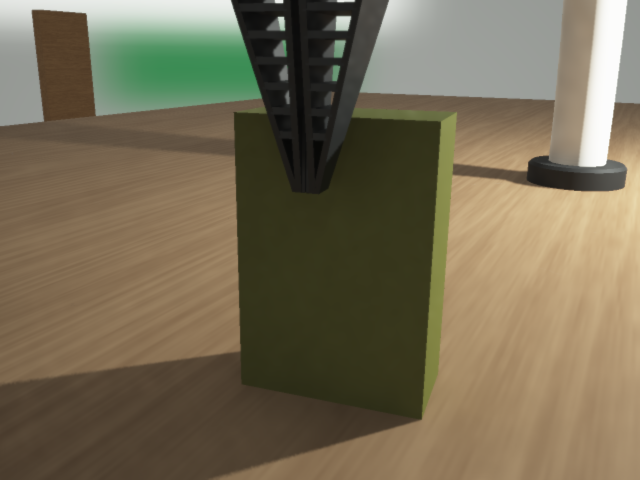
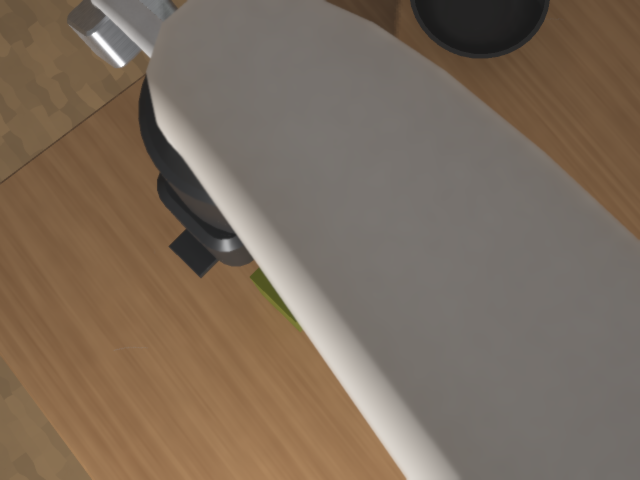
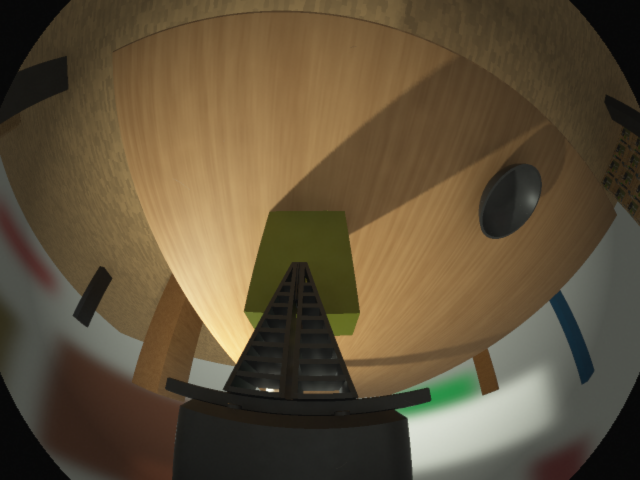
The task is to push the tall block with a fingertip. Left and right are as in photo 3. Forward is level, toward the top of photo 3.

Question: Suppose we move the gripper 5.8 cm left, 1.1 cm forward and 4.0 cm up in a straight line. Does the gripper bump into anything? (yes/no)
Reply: no
